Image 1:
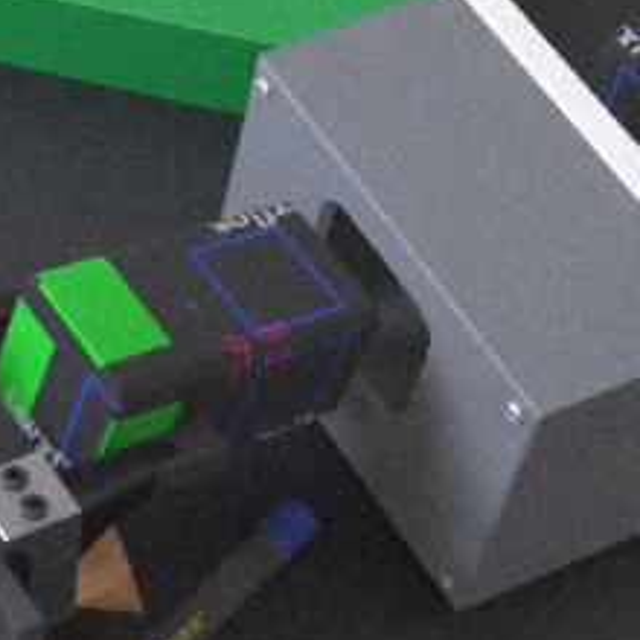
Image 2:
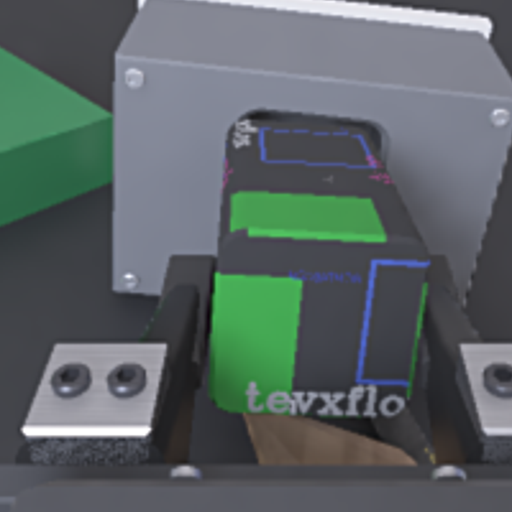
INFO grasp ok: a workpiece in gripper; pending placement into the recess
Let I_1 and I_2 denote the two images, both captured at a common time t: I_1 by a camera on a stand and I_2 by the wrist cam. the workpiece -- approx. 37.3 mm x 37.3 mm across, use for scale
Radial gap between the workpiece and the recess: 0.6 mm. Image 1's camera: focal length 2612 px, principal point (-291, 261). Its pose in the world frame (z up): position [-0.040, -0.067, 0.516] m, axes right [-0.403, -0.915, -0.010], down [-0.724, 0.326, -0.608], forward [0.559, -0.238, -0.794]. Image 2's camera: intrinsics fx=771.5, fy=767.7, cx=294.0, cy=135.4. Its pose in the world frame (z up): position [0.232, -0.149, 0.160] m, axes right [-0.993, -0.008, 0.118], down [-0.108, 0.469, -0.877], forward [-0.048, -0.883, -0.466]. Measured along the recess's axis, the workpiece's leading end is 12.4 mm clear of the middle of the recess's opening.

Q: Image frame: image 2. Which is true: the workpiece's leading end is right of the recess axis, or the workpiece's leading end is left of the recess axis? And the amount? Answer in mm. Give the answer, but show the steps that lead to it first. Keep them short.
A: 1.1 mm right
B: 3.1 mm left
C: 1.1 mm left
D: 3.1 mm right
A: Tip at (294, 190), recess at (305, 181)
Gap along the axis ≈ 12.4 mm
Pushed straight in, it lands at (294, 166)
Its miss has a component of 11.1 px left
Scale that way ≈ 3.61 px/mm
Offset = 11.1 / 3.61 = 3.1 mm
=> B

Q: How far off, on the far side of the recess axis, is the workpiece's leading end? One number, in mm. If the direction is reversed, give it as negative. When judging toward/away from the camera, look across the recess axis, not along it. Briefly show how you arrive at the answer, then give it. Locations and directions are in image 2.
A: Image 2: tip at (294, 190), recess at (305, 181)
Image 1: tip at (308, 308), recess at (361, 314)
Let g be the gap along the axis, d the offset away from image 2's camera, and s the offset to the right in image 2
s ≈ -3.1 mm
In image 2 it looks 2.1 mm out along the axis: 0.52 g + 0.85 d + 0.01 s = 2.1
In image 1 it looks 10.1 mm out along the axis: 0.89 g + 0.36 d - 0.27 s = 10.1
Solving: g = 12.5 mm, d = -5.1 mm
=> -5.1

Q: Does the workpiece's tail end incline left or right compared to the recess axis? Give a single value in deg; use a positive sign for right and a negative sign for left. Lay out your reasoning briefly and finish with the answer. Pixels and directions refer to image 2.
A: Tip at (294, 190)
50 mm back along its center line: (309, 281)
If it were straight, that would be at (294, 320)
The difference has a component of 15.7 px right
At about 4.96 px/mm, that's 15.7 / 4.96 = 3.2 mm
Its tail end leans asin(3.2 / 50) = 4° that way, so its tip points left
=> +4

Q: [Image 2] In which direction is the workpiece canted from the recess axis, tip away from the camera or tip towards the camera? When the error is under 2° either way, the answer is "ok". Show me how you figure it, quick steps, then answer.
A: Tip at (294, 190)
50 mm back along its center line: (309, 281)
If it were straight, that would be at (294, 320)
The difference has a component of 35.2 px towards the camera
At about 3.86 px/mm, that's 35.2 / 3.86 = 9.1 mm
Its tail end leans asin(9.1 / 50) = 10° that way, so its tip points away from the camera
=> away

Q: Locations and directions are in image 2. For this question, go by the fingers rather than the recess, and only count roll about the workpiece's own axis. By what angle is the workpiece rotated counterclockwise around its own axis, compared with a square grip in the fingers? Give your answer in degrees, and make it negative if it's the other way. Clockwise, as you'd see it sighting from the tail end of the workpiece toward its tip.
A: -5

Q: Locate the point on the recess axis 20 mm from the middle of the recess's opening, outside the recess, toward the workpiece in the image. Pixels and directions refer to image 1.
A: (284, 345)

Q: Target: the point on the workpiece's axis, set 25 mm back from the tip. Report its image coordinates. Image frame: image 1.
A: (217, 337)

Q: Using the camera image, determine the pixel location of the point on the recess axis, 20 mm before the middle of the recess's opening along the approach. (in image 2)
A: (306, 222)

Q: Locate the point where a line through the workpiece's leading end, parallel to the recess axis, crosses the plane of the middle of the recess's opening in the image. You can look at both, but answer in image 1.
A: (356, 289)

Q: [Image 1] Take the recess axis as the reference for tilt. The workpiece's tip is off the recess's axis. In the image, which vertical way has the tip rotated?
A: Down

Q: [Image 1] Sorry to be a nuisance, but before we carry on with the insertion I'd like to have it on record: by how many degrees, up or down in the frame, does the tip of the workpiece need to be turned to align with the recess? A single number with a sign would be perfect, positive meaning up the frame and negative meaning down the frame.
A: +3°
